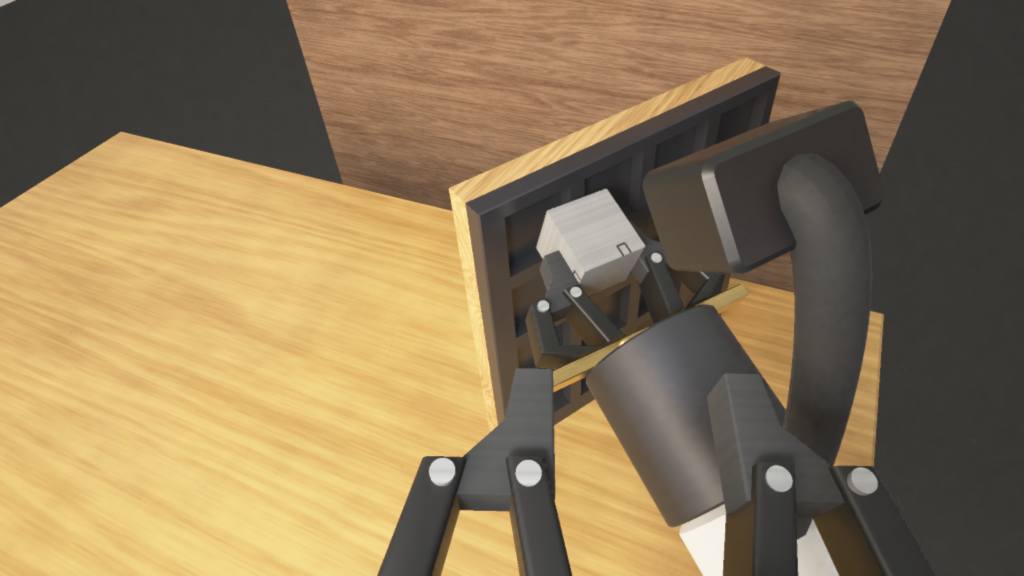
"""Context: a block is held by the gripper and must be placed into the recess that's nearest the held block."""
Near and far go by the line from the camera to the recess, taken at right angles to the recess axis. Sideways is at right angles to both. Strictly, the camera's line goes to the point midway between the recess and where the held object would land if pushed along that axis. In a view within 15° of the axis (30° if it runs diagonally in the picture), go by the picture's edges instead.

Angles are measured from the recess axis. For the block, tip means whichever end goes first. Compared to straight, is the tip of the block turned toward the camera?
Yes

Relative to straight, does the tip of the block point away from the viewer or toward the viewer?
toward

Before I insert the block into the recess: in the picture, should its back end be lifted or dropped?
Lifted

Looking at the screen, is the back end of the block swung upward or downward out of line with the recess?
downward

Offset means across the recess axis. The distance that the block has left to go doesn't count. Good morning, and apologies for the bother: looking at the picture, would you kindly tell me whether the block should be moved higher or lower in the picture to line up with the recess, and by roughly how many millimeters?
Lower, by 13.6 mm

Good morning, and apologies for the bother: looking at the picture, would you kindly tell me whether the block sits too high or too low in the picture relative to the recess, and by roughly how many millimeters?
Too high, by 13.6 mm

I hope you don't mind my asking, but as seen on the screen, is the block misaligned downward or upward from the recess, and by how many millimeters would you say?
Upward, 13.6 mm
